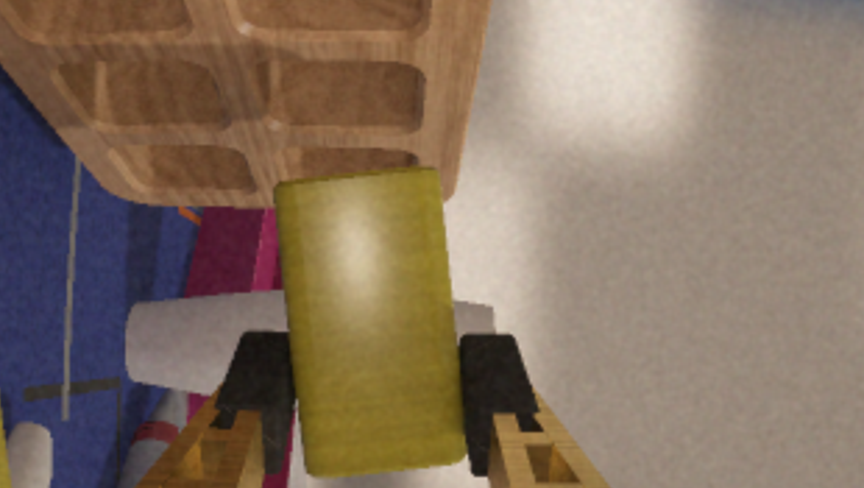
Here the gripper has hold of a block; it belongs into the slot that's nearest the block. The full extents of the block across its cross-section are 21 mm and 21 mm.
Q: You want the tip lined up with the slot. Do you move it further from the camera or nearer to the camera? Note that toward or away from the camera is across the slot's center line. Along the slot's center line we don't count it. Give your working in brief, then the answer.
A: Tip at (356, 179), slot at (339, 100)
Gap along the axis ≈ 12.8 mm
Pushed straight in, it lands at (360, 93)
Its miss has a component of 8.4 px nearer to the camera
Scale that way ≈ 3.18 px/mm
Offset = 8.4 / 3.18 = 2.6 mm
So: further
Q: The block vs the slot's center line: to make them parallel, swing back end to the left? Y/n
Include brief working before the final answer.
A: Tip at (356, 179)
30 mm back along its center line: (380, 401)
If it were straight, that would be at (345, 404)
The difference has a component of 36.7 px to the right
At about 7.7 px/mm, that's 36.7 / 7.7 = 4.8 mm
Its back end leans asin(4.8 / 30) = 9° that way, so its tip points to the left
So: yes
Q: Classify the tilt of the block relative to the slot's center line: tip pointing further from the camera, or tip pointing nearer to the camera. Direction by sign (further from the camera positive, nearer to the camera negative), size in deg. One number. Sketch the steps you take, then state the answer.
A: If it were straight, the block would be seen about 69° from end-on
It's seen about 85° from end-on
Its back end leans 85 - 69 = 16° further from the camera, so its tip points nearer to the camera
So: -16
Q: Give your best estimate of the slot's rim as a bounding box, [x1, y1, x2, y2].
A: [251, 63, 418, 134]
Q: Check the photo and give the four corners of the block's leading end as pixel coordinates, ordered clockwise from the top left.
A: (275, 181), (434, 164), (424, 177), (289, 192)
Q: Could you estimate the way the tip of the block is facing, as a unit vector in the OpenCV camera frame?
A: [-0.11, -0.99, -0.06]
